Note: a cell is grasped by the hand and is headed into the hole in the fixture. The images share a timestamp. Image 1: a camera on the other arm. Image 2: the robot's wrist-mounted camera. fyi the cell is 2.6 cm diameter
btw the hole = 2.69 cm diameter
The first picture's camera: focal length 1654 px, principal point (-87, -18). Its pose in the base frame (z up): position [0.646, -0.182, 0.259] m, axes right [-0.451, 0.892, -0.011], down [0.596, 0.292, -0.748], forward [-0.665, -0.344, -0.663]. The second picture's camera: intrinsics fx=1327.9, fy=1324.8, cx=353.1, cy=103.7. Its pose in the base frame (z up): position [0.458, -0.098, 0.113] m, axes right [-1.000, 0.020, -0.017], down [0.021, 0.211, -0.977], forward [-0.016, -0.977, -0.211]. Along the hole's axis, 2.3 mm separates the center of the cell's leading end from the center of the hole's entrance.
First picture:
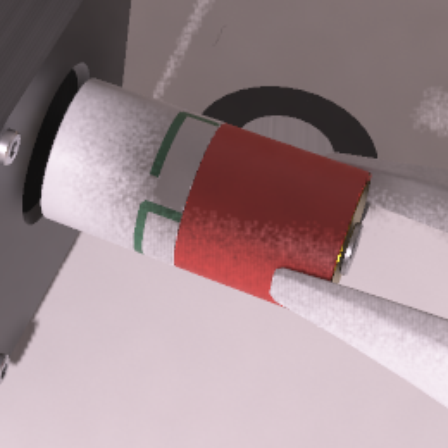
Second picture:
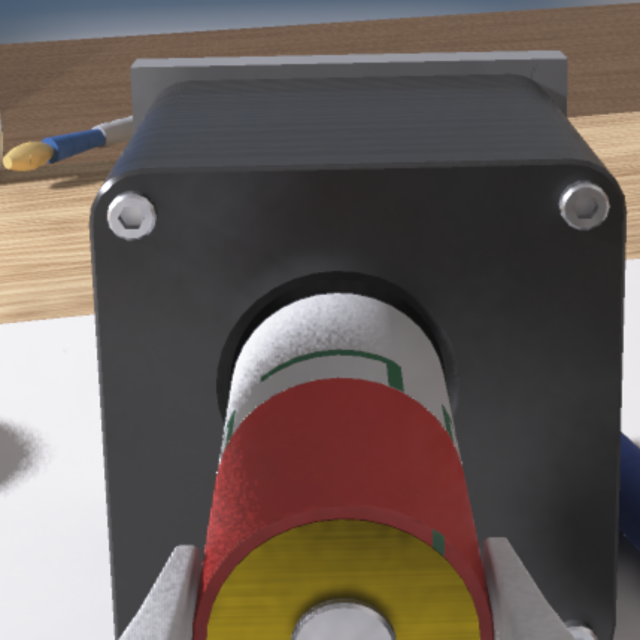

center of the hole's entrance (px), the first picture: (56, 144)
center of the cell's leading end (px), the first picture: (69, 147)
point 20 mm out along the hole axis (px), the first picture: (163, 181)
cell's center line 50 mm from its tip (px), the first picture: (347, 247)
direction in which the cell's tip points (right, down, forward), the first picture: [-0.89, -0.30, 0.34]
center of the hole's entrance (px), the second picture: (338, 386)
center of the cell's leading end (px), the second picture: (338, 392)
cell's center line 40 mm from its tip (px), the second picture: (342, 577)
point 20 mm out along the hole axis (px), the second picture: (339, 462)
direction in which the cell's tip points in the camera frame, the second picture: [-0.02, -0.22, 0.98]
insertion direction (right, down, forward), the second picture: [-0.02, -0.21, 0.98]
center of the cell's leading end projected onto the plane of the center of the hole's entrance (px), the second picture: (338, 384)
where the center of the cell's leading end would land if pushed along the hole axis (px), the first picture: (57, 142)

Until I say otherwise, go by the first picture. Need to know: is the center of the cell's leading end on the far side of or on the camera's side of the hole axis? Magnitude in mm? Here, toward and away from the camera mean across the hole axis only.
0 mm

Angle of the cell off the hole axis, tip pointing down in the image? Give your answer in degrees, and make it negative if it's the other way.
0

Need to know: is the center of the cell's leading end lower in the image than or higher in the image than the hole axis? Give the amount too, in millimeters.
0 mm

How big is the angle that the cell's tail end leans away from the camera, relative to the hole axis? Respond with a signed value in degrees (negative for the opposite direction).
0

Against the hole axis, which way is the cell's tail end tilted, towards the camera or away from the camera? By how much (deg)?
0°
